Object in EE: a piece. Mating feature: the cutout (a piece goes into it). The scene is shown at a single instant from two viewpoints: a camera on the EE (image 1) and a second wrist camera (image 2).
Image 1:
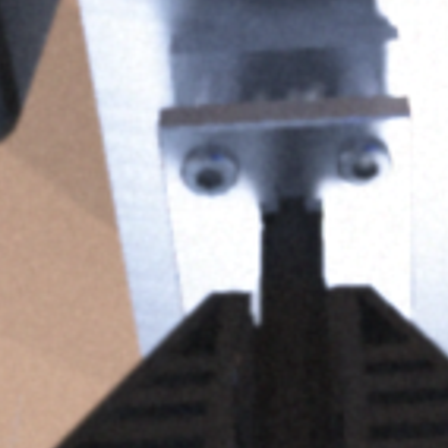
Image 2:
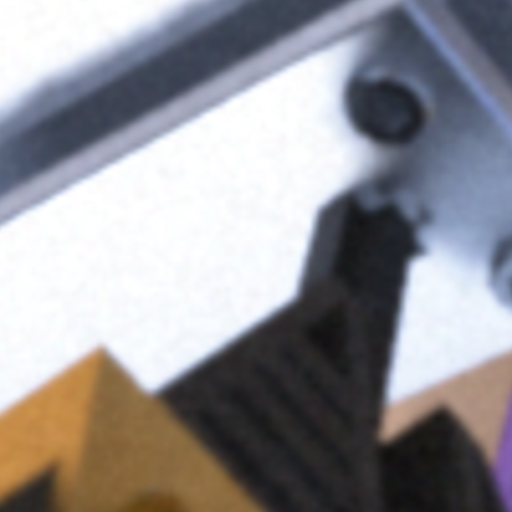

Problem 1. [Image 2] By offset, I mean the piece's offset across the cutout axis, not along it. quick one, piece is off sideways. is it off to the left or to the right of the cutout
to the left
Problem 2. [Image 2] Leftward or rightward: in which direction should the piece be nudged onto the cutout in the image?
Rightward
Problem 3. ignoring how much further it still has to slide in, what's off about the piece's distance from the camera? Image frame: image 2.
it's too far
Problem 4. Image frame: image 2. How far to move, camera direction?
1 mm toward the camera.
